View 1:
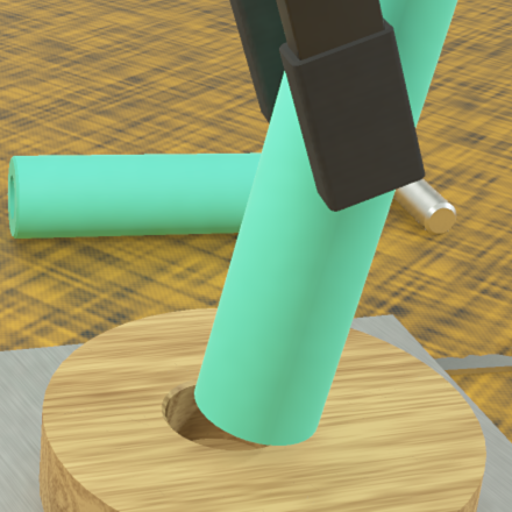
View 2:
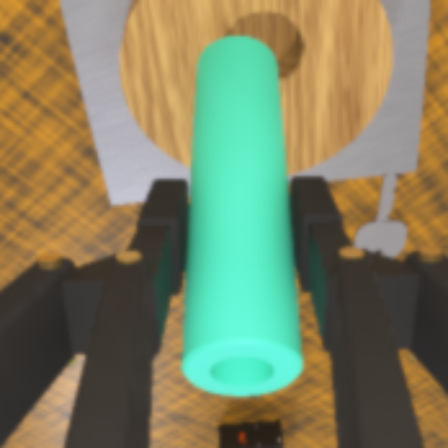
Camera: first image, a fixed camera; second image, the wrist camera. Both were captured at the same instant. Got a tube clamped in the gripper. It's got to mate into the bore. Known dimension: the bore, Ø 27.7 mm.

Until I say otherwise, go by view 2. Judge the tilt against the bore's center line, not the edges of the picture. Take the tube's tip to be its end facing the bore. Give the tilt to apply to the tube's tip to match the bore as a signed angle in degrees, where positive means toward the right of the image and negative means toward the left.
-5°
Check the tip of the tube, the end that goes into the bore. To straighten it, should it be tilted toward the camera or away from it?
Away from it
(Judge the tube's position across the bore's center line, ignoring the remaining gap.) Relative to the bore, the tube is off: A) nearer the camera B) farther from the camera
B
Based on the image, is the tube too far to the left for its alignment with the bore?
Yes
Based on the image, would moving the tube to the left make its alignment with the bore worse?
Yes
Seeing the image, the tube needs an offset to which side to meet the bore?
The right
